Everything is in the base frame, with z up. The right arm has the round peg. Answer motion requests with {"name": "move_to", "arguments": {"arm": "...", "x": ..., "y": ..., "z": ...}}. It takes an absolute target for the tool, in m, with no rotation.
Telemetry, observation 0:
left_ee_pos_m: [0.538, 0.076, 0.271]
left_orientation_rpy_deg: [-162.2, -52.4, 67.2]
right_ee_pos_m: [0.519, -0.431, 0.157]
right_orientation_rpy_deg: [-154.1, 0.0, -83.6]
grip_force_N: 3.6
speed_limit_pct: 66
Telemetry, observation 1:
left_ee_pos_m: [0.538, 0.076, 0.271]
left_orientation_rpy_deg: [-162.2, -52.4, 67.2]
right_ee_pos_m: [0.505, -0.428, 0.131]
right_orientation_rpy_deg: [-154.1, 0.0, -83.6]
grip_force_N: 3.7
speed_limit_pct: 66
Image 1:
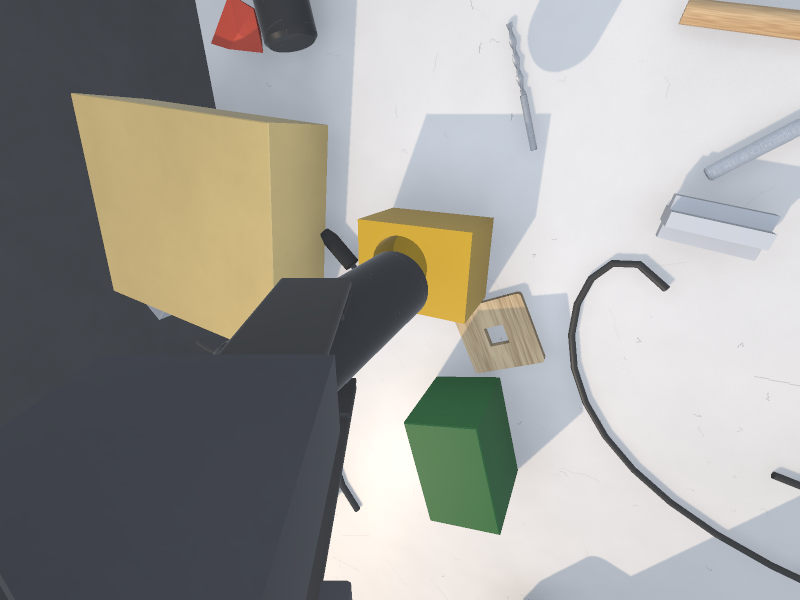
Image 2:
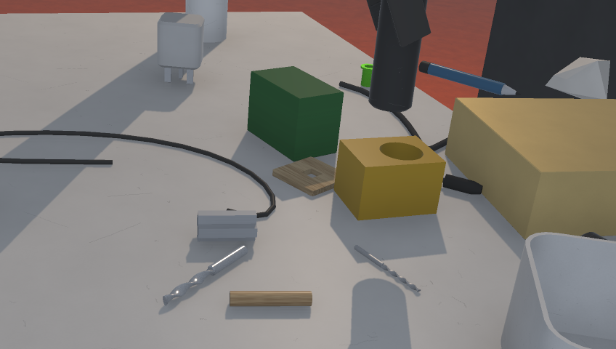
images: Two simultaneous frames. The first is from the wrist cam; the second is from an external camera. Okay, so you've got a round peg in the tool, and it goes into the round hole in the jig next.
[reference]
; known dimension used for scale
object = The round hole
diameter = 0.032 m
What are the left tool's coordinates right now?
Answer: [0.538, 0.076, 0.271]
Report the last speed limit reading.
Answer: 66%
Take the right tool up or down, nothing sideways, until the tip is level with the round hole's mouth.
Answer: {"name": "move_to", "arguments": {"arm": "right", "x": 0.505, "y": -0.428, "z": 0.093}}
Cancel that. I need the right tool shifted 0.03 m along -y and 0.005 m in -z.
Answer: {"name": "move_to", "arguments": {"arm": "right", "x": 0.505, "y": -0.458, "z": 0.126}}
